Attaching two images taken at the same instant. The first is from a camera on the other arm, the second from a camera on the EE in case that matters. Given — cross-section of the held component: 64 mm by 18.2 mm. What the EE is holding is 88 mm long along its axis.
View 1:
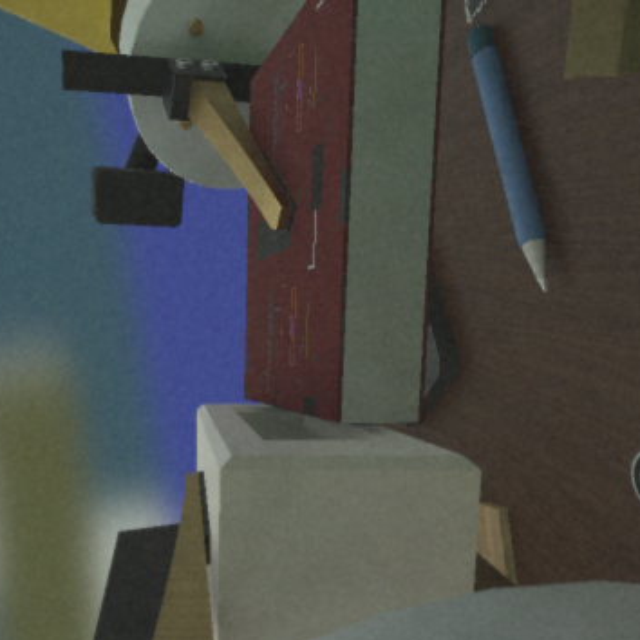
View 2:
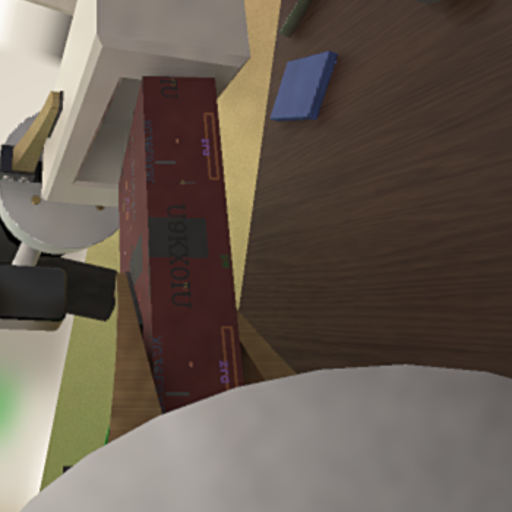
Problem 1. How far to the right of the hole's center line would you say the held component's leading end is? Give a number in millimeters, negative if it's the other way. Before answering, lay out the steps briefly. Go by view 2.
Leading end at x=157, y=140, hole at x=125, y=145
Gap along the axis ≈ 1.9 mm
Pushed straight in, it lands at x=157, y=134
Its miss has a component of 32.5 px right
Scale that way ≈ 3.19 px/mm
Offset = 32.5 / 3.19 = 10.2 mm
So: 10.2

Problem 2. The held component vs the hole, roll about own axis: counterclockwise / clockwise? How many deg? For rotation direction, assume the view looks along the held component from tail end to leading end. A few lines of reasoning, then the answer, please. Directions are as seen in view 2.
Across its leading end, its midline runs from x=127, y=139 to x=186, y=140
Matched to the hole, that would run from x=129, y=136 to x=185, y=143
So it's rolled about 10° counterclockwise
So: 10 deg counterclockwise

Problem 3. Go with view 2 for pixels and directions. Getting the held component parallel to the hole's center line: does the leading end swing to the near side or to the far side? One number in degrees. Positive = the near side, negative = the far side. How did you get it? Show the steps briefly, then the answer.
Leading end at x=157, y=140
50 mm back along its center line: x=165, y=300
If it were straight, that would be at x=164, y=300
The difference has a component of 0.1 px to the far side
At about 0.75 px/mm, that's 0.1 / 0.75 = 0.1 mm
Its tail end leans asin(0.1 / 50) = 0° that way
So: 0

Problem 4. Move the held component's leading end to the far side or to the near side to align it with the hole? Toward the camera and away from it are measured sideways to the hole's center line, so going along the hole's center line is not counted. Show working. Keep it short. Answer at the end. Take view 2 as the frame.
View 2: leading end at x=157, y=140, hole at x=125, y=145
View 1: leading end at x=316, y=408, hole at x=290, y=419
Let g be the gap along the axis, d the offset away from view 2's camera, and s the offset to the right in view 2
s ≈ 10.2 mm
In view 2 it looks -1.3 mm out along the axis: 0.88 g + 0.48 d - 0.02 s = -1.3
In view 1 it looks 2.9 mm out along the axis: 0.99 g - 0.09 d + 0.05 s = 2.9
Solving: g = 1.9 mm, d = -5.8 mm
So: Far side

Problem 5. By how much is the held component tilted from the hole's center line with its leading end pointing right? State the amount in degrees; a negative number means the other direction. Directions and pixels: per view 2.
0
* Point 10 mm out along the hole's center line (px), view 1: x=291, y=376
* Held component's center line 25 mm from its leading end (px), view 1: x=319, y=304
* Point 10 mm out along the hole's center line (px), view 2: x=125, y=173
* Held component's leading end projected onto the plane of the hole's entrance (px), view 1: x=316, y=415

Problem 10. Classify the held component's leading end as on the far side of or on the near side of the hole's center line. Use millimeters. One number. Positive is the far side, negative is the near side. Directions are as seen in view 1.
10.1

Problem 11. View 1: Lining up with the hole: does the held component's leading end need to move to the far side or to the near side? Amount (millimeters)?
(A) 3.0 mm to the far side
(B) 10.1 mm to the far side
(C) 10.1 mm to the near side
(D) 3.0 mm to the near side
C
